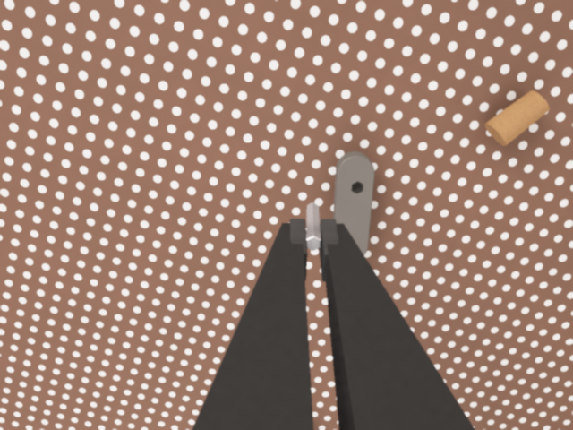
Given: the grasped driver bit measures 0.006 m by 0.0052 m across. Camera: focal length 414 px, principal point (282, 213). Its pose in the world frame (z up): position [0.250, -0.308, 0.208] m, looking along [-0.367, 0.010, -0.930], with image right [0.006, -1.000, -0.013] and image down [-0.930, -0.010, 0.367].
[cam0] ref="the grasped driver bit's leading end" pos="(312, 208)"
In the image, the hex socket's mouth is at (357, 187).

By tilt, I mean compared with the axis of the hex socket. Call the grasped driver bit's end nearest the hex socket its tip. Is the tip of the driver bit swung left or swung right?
It's swung right.

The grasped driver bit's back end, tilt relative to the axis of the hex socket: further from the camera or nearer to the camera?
Nearer

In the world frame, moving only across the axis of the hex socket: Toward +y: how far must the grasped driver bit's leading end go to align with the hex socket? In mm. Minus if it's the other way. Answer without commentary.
-23.7

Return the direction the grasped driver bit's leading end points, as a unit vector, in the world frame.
[-0.05, -0.05, -1.00]

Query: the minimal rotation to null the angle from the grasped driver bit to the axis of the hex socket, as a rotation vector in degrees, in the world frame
[3, -3, 0]
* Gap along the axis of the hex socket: 23.0 mm
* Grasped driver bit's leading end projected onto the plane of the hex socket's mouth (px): (310, 192)
